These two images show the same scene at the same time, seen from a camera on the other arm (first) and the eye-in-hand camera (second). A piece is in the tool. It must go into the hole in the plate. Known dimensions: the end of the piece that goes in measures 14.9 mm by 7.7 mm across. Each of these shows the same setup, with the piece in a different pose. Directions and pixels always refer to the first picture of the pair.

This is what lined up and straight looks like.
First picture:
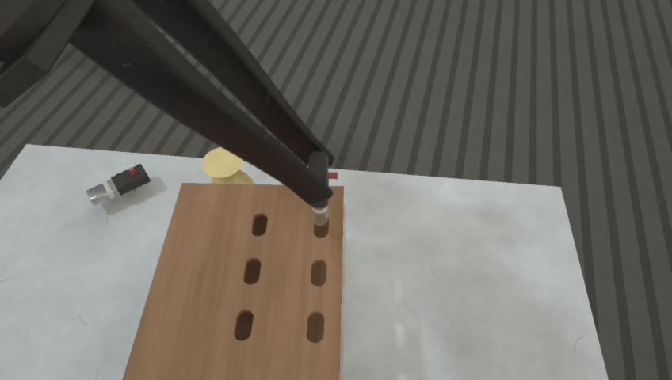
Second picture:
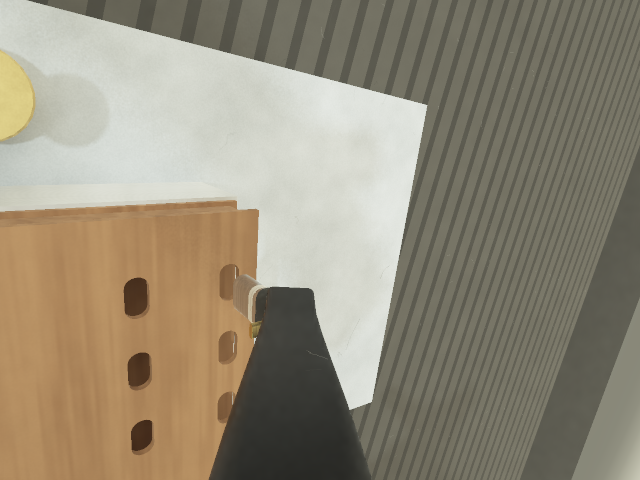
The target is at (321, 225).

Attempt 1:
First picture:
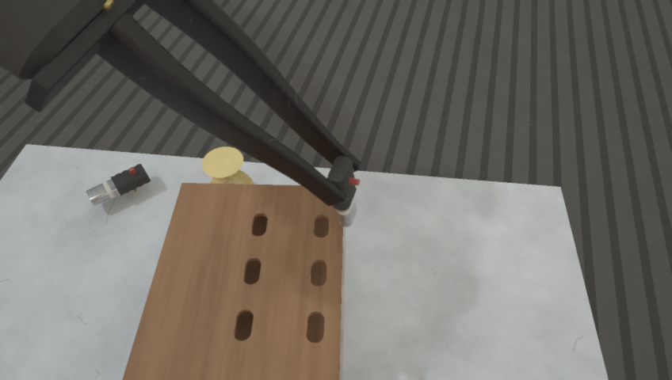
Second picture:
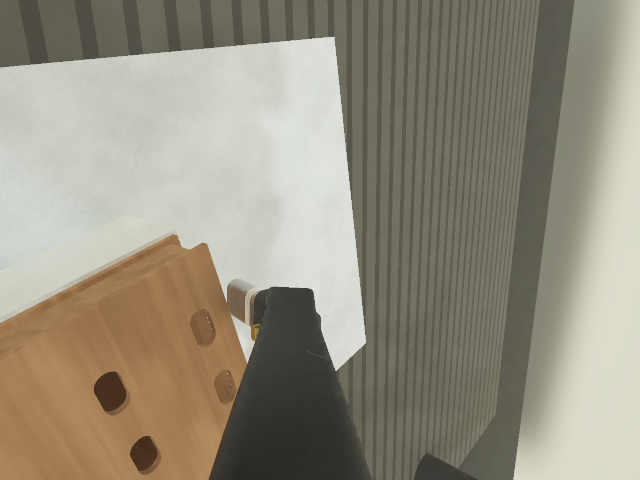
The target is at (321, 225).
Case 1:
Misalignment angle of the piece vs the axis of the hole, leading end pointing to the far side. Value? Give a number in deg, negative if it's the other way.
-0.3

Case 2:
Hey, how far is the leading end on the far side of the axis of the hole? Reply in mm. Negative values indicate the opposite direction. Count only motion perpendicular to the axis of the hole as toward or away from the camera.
4.6
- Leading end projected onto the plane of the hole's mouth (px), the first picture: (348, 218)
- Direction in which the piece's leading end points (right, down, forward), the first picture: [0.12, 0.60, 0.79]

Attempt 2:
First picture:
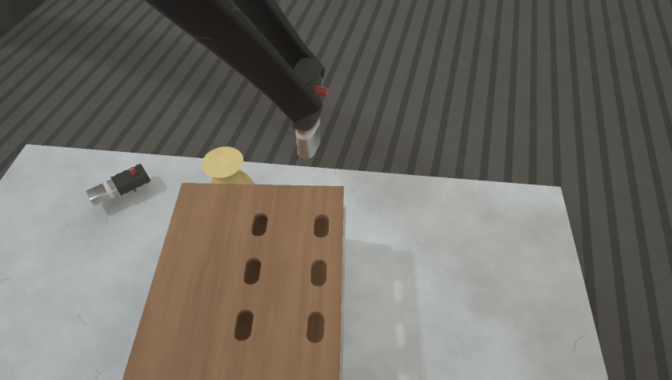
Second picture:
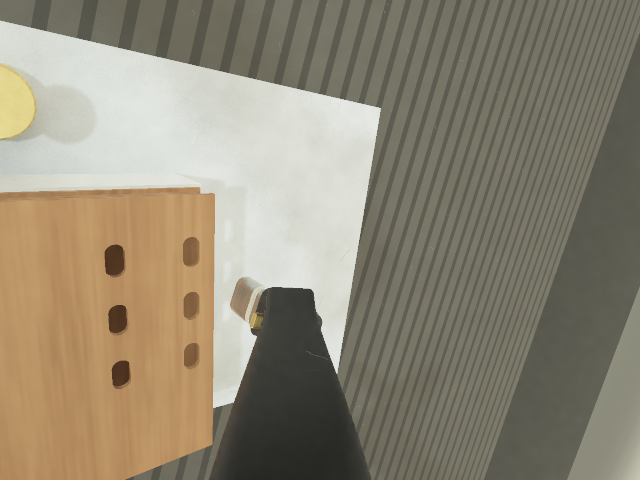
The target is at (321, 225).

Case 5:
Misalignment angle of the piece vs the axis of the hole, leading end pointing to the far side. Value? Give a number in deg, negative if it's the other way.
-1.4

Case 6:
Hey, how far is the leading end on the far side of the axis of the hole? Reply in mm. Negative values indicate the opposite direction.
2.4
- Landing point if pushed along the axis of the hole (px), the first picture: (314, 222)
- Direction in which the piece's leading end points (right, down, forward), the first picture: [0.00, 0.62, 0.78]

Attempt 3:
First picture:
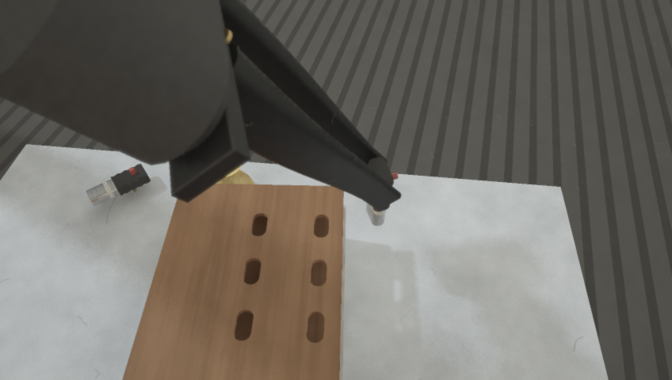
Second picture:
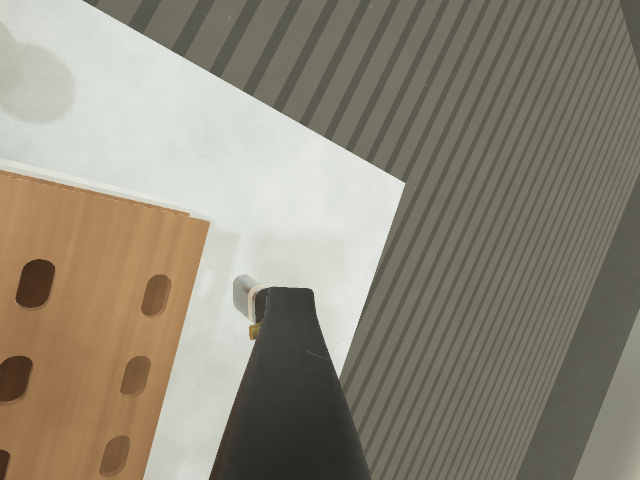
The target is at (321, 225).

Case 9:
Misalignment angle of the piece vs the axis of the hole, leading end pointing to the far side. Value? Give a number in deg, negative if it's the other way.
3.1

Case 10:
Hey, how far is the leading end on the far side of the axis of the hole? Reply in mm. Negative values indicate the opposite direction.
6.1
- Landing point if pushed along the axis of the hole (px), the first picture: (374, 218)
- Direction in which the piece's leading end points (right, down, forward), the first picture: [0.01, 0.56, 0.83]

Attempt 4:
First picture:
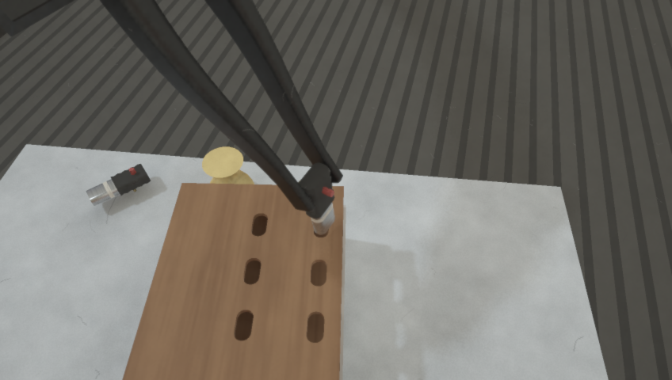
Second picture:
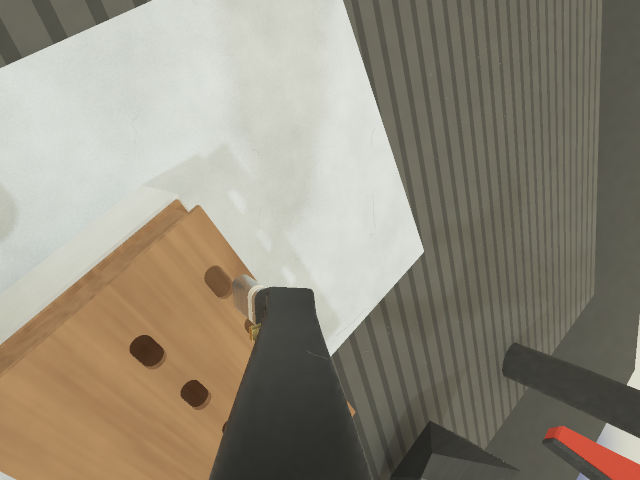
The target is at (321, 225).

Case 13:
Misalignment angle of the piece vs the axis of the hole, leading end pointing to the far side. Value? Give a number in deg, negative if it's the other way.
0.7

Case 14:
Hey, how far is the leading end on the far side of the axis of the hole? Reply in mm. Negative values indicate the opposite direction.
-4.8
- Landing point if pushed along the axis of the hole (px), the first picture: (325, 232)
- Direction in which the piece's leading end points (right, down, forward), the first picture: [0.10, 0.59, 0.80]
